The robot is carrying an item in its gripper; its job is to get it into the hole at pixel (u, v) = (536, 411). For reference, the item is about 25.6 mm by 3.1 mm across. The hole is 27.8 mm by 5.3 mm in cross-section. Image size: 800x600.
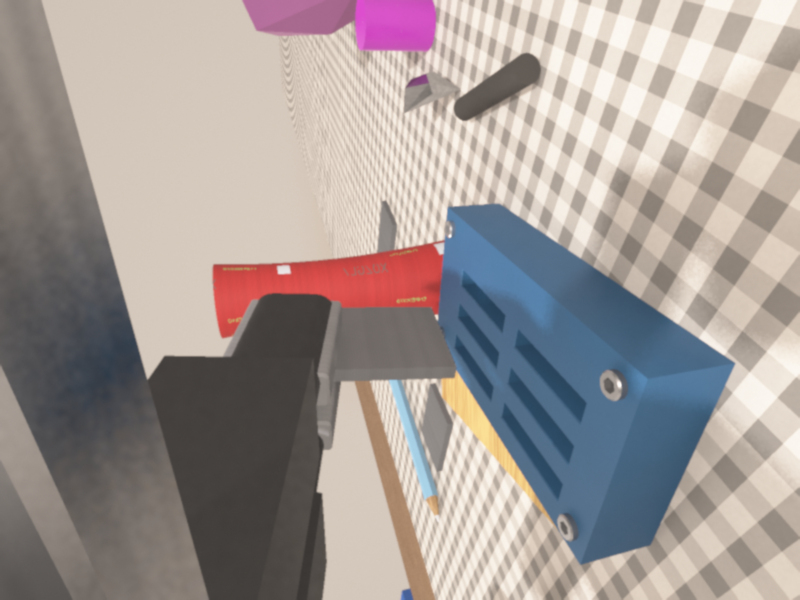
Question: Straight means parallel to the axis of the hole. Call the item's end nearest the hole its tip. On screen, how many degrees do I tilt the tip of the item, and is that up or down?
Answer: 7°, up
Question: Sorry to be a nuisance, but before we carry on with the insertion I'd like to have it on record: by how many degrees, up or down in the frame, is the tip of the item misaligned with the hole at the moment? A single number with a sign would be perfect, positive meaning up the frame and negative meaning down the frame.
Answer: -7°
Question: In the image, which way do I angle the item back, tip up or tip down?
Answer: Tip up
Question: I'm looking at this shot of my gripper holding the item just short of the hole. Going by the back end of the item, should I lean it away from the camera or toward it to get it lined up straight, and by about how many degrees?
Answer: Toward the camera, 4°
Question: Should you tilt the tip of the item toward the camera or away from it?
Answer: away
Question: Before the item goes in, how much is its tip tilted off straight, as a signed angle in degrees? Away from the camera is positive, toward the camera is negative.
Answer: -4°
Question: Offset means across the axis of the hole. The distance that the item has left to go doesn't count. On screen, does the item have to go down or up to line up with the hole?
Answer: Down
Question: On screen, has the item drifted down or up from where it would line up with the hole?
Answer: Up
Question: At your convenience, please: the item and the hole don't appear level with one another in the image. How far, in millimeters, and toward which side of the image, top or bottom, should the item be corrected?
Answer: Toward the bottom, 20 mm
